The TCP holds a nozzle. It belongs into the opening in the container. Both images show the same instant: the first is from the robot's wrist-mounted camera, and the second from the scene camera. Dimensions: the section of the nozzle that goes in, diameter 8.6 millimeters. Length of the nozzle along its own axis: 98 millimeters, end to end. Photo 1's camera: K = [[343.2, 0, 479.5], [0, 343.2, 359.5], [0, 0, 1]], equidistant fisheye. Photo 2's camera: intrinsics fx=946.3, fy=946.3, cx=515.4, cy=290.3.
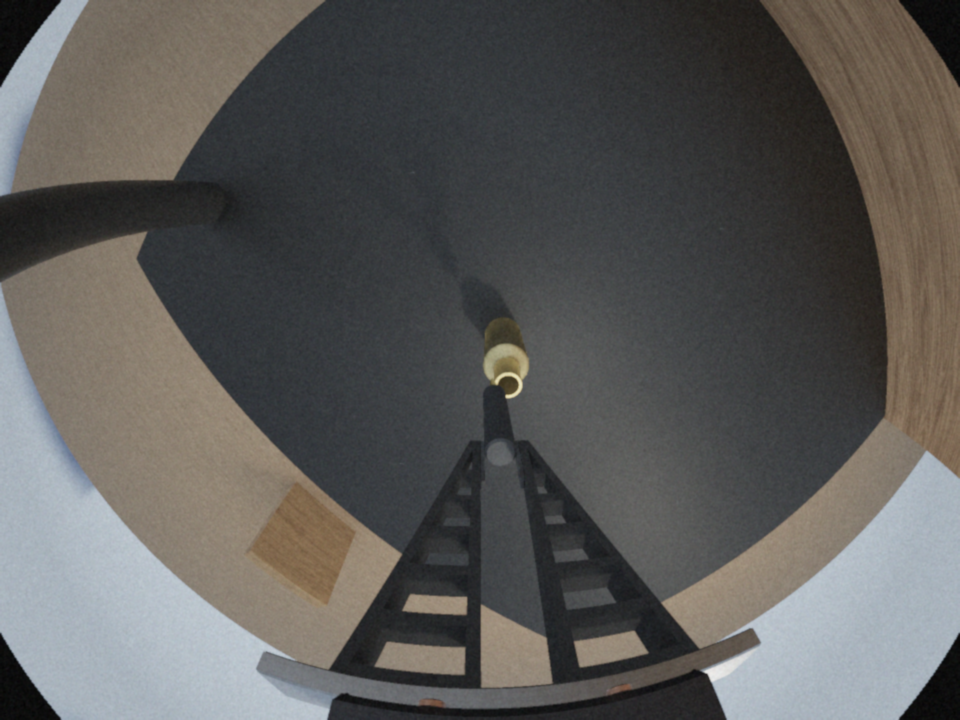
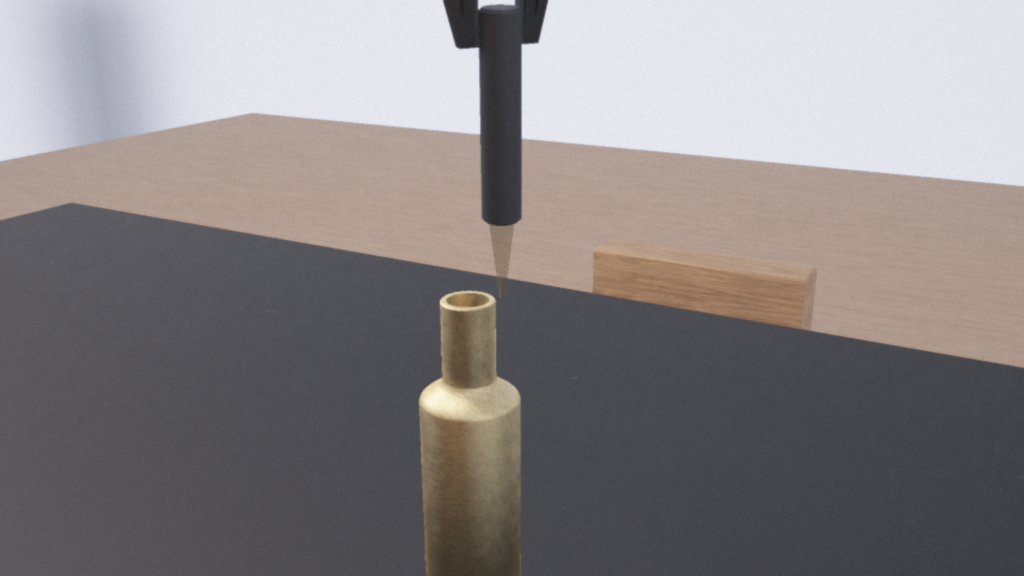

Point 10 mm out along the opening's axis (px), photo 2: (467, 272)
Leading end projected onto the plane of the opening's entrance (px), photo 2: (502, 300)
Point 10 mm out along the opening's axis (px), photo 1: (508, 391)
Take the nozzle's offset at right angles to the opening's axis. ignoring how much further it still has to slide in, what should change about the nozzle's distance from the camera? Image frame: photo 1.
make it farther
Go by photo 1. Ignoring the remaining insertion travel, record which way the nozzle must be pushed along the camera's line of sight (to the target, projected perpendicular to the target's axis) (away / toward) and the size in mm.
Away, 5.8 mm
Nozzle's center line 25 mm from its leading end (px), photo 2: (501, 230)
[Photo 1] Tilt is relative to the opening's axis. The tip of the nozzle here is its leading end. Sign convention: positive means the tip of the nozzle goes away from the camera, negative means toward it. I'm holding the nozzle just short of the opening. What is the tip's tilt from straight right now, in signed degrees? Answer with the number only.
5
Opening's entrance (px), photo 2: (467, 300)
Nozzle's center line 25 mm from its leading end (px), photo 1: (493, 392)
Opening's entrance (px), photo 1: (508, 385)
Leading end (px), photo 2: (502, 297)
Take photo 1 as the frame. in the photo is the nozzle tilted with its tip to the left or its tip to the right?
left
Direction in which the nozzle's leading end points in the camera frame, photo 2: [0.00, 0.91, 0.42]
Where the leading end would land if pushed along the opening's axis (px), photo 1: (492, 378)
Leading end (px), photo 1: (492, 379)
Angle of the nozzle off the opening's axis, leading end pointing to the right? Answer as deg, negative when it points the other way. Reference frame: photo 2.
0
